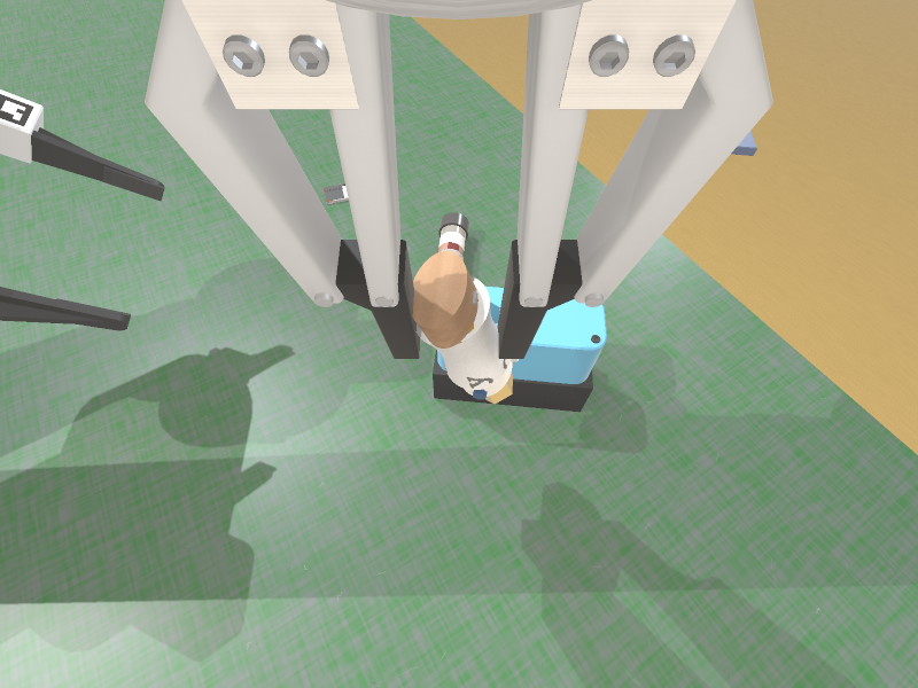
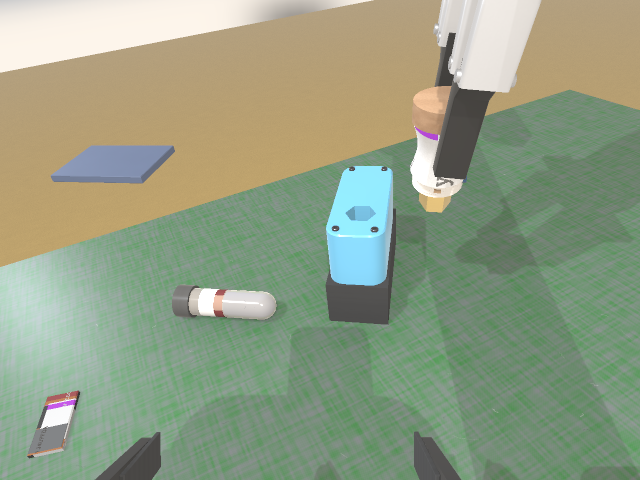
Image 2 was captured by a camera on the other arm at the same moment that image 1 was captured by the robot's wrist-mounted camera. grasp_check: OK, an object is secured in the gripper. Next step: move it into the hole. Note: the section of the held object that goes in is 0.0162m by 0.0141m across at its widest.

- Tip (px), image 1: (496, 386)
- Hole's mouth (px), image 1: (483, 313)
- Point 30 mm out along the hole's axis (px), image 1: (488, 269)
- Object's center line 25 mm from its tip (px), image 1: (478, 356)
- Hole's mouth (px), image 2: (360, 213)
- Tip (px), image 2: (434, 202)
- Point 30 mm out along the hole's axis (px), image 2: (358, 162)
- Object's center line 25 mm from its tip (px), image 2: (438, 169)
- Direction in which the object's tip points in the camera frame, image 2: [0.11, 0.57, 0.82]
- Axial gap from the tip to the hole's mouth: 3.2 mm
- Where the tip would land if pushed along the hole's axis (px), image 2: (433, 207)
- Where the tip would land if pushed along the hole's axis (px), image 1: (495, 390)

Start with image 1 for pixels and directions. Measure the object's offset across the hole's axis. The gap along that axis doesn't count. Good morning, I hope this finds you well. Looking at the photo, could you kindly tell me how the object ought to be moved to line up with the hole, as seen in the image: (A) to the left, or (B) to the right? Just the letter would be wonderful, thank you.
A

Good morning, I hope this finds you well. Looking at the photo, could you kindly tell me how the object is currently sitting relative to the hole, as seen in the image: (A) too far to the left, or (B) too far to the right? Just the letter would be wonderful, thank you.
B

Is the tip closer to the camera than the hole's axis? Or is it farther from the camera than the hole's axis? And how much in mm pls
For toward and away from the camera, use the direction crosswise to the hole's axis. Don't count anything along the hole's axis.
38.0 mm closer

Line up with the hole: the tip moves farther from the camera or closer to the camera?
Farther

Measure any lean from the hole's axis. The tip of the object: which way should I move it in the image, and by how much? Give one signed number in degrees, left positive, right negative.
19°

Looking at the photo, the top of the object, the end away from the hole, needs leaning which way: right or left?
right

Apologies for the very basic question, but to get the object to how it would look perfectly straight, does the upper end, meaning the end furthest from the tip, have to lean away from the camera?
Yes

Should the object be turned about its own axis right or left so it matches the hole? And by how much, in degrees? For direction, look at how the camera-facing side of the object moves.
1 degree right
